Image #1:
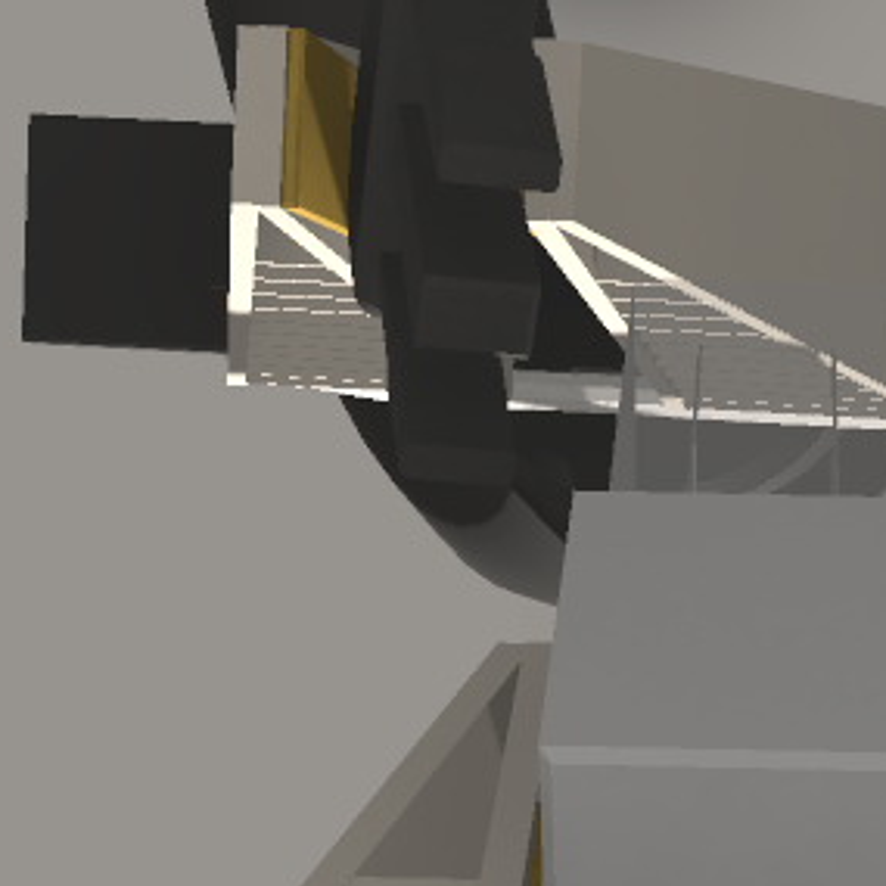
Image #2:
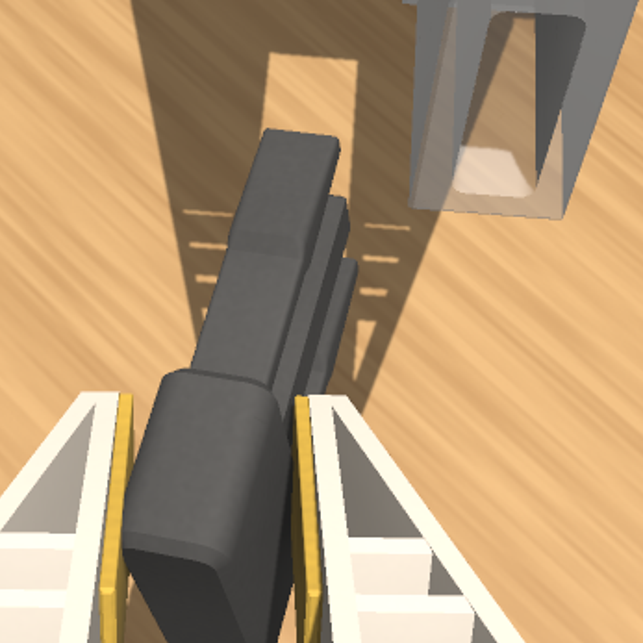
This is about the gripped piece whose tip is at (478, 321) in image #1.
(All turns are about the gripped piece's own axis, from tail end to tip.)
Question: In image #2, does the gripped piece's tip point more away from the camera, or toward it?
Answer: Away
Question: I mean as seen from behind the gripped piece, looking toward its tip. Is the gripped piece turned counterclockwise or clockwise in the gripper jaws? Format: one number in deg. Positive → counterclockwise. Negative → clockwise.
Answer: 10
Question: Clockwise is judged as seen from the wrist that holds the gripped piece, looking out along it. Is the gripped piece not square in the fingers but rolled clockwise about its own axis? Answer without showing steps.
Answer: No
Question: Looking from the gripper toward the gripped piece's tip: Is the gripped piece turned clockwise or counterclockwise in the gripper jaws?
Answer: Counterclockwise
